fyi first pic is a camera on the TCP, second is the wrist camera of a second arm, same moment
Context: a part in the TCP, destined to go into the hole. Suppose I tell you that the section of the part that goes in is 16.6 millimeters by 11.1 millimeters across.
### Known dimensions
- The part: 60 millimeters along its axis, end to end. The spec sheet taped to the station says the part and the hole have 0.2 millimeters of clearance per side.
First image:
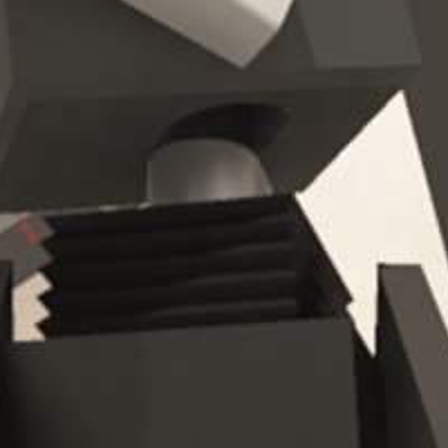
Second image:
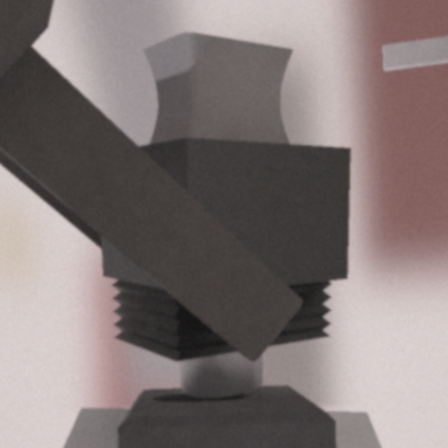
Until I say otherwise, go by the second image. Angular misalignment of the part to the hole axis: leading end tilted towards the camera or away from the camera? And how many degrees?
Away, 10°
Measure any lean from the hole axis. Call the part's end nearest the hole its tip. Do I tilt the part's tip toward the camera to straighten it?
Yes.
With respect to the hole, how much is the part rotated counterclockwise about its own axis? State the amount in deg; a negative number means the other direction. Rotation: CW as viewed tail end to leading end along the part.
30
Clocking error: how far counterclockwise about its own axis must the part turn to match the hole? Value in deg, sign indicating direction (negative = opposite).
-30
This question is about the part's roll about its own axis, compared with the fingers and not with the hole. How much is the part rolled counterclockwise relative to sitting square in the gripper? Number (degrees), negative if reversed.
16
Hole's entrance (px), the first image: (218, 138)
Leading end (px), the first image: (209, 169)
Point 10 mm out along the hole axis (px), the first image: (235, 235)
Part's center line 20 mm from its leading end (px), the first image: (210, 368)
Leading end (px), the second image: (222, 387)
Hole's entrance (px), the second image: (201, 397)
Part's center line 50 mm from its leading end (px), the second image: (219, 109)
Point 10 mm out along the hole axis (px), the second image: (200, 343)
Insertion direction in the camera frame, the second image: [0.02, 1.00, 0.02]
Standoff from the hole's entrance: 1.7 mm
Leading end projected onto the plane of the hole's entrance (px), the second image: (223, 396)
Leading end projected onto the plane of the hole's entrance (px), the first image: (207, 153)
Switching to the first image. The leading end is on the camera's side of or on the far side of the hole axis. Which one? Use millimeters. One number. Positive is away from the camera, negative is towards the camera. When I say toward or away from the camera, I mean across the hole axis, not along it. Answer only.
3.8
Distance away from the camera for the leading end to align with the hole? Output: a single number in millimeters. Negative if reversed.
-3.8
